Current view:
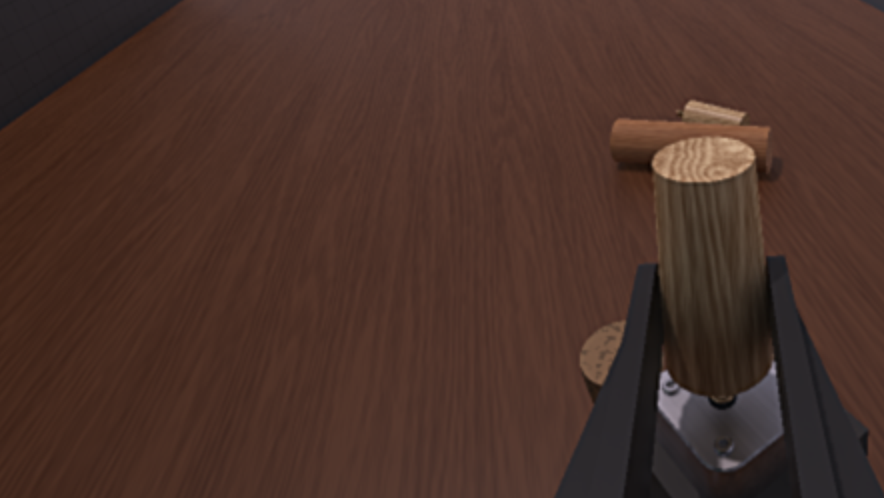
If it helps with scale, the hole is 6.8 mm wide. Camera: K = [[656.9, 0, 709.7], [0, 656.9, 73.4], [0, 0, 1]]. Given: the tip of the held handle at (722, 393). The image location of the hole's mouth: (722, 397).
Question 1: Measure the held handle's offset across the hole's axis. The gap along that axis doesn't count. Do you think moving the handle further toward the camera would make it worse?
Yes

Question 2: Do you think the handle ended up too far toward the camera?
Yes

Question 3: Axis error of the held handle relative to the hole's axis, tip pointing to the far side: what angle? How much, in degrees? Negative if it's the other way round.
-6

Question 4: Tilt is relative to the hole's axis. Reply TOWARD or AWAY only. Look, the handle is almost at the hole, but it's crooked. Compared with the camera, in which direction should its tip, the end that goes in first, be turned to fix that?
AWAY
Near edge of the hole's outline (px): (723, 409)
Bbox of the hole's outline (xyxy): [707, 384, 737, 409]
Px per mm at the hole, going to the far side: 3.7
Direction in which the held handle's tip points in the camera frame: [0.07, 0.95, 0.31]
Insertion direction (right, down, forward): [0.06, 0.91, 0.41]
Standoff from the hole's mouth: 3.2 mm
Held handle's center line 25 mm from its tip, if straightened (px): (715, 309)
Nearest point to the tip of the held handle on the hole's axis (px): (721, 387)
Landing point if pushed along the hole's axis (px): (723, 403)
